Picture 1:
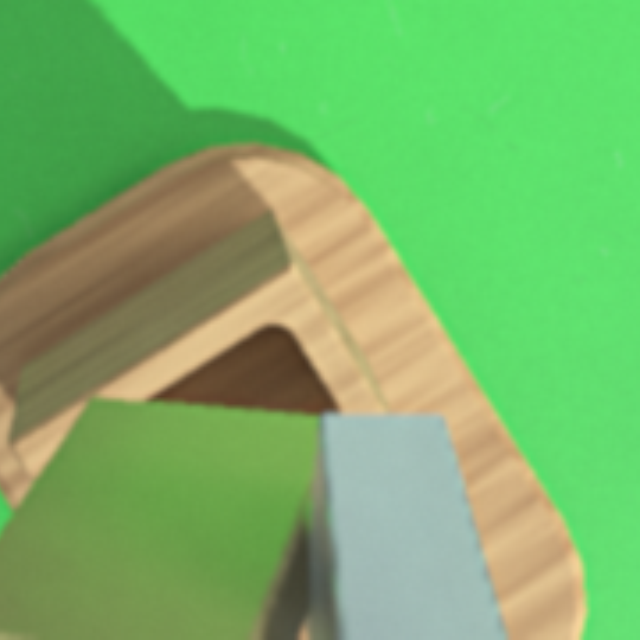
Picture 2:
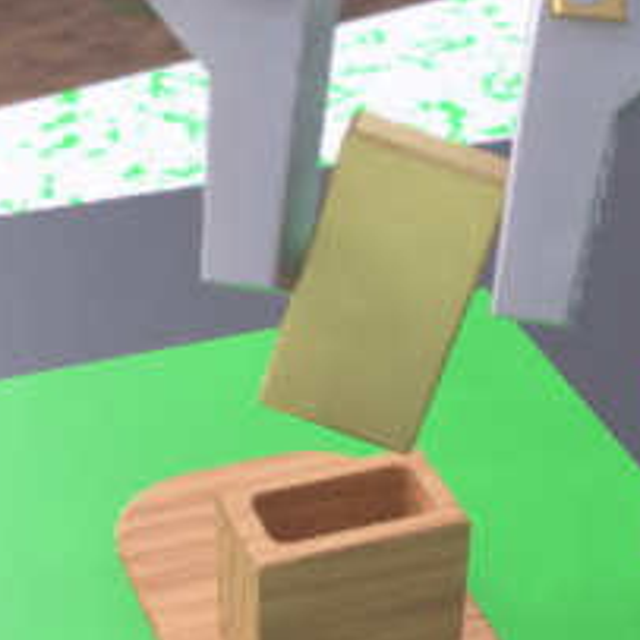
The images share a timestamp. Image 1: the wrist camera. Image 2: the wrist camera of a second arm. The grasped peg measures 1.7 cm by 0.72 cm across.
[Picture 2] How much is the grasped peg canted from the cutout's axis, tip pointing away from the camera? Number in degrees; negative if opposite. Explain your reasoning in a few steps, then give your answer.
If it were straight, the grasped peg would be seen about 55° from end-on
It's seen about 61° from end-on
Its back end leans 61 - 55 = 6° away from the camera, so its tip points toward the camera
Answer: -6

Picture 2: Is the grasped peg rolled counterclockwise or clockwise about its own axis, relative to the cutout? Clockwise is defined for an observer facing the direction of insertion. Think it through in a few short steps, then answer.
Across its tip, its midline runs from (268, 393) to (407, 443)
Matched to the cutout, that would run from (271, 414) to (402, 421)
So it's rolled about 32° clockwise
Answer: Clockwise

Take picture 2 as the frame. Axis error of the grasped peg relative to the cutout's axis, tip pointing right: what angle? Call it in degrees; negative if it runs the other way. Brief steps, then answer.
Tip at (337, 418)
30 mm back along its center line: (428, 161)
If it were straight, that would be at (345, 161)
The difference has a component of 84.0 px right
At about 10.43 px/mm, that's 84.0 / 10.43 = 8.1 mm
Its back end leans asin(8.1 / 30) = 16° that way, so its tip points left
Answer: -16

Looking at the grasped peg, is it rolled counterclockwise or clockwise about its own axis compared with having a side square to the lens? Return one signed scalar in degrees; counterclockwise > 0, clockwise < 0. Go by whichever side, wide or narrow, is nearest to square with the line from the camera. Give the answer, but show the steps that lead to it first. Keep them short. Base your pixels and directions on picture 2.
Across its tip, its midline runs from (268, 393) to (407, 443)
Square to the camera, that would run from (268, 393) to (407, 442)
So it's rolled about 1° clockwise
Answer: -1
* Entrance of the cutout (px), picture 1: (203, 440)
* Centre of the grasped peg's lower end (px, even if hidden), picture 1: (214, 454)
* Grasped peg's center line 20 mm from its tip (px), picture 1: (140, 605)
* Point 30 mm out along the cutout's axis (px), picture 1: (221, 593)
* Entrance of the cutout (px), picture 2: (342, 503)
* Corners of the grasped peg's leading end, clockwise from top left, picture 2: (273, 381), (411, 430), (403, 455), (262, 405)
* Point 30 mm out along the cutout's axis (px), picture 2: (349, 268)
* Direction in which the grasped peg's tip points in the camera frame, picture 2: [-0.27, 0.82, 0.51]
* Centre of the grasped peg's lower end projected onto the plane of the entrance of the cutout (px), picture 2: (334, 519)
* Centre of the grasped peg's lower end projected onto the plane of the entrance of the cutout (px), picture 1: (207, 397)

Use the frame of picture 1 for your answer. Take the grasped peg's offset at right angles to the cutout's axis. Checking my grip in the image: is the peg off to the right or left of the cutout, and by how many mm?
Right, 0.6 mm

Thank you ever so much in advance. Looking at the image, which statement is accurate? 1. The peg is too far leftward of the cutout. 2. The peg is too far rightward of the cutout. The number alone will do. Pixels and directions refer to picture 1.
2
